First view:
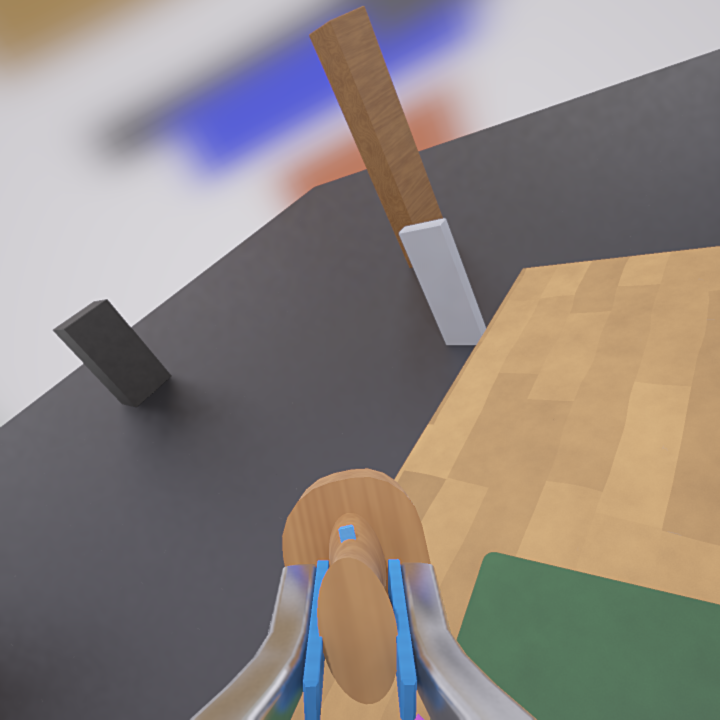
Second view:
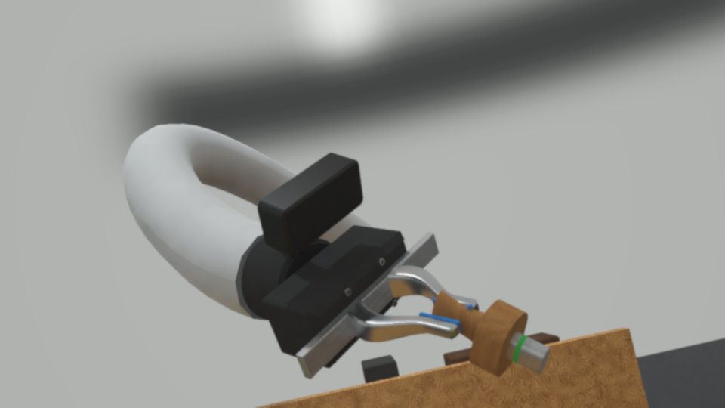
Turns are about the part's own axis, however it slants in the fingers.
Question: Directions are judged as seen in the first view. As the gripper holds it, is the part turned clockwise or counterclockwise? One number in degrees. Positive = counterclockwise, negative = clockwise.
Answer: 11
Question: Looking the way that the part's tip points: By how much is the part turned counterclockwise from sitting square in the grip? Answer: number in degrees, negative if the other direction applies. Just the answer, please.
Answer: 11
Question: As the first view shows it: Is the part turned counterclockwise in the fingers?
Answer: yes
